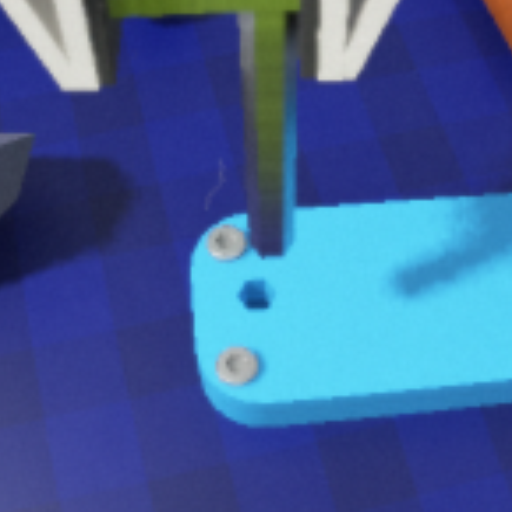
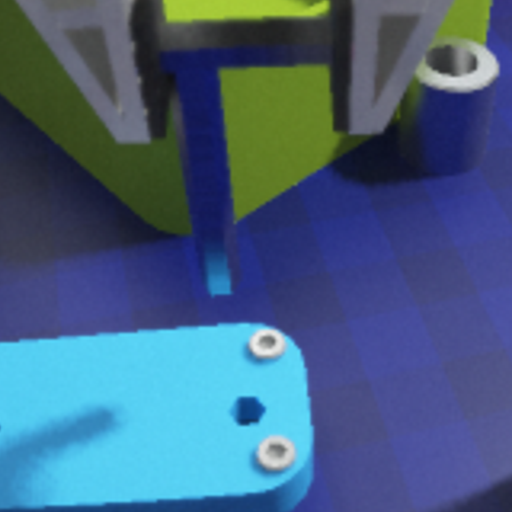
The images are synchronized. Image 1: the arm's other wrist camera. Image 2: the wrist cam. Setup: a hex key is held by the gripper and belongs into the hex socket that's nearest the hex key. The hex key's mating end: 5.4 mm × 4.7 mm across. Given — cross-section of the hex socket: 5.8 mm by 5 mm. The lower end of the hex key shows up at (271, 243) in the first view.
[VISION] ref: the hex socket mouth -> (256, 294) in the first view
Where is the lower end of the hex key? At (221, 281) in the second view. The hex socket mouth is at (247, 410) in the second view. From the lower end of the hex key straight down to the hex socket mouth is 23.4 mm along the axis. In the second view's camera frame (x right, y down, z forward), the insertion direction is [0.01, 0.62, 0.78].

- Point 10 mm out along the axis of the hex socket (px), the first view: (255, 260)
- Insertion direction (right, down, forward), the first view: [0.00, 0.47, 0.88]
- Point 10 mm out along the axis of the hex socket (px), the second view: (242, 372)
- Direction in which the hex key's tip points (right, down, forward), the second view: [0.01, 0.55, 0.84]
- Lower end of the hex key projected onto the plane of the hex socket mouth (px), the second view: (235, 382)
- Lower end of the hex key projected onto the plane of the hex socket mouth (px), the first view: (271, 327)
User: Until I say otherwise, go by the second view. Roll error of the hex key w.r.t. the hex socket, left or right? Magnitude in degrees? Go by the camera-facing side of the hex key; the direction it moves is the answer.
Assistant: Left, 3°
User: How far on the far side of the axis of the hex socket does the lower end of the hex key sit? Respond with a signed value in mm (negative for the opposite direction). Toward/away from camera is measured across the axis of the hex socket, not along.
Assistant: 5.5
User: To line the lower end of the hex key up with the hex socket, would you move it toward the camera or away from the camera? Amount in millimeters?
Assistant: Toward, 5.5 mm
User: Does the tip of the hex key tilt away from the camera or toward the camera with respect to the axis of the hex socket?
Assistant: Away
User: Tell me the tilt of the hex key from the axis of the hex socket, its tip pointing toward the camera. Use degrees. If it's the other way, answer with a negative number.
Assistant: -5
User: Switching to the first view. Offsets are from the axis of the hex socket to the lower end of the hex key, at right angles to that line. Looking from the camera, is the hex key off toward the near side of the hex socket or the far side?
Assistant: Near side
